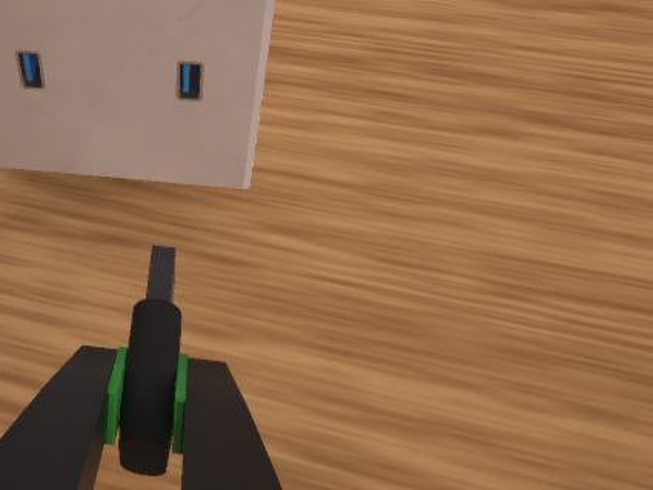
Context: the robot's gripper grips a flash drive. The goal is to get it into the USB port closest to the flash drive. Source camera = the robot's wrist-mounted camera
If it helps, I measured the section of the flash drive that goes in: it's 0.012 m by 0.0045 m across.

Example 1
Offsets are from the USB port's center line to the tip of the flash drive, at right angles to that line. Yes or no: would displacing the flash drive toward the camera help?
No
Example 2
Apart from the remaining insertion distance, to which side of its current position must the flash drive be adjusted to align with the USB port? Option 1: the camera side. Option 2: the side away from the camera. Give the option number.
2
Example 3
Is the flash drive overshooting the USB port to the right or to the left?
left
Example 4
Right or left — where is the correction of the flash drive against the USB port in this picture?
Right
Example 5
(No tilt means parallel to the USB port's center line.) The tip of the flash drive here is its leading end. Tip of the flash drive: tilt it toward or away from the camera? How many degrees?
Toward, 2.1°
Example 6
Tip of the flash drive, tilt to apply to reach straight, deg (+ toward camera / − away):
2.1°
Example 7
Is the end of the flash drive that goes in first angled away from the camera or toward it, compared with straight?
away
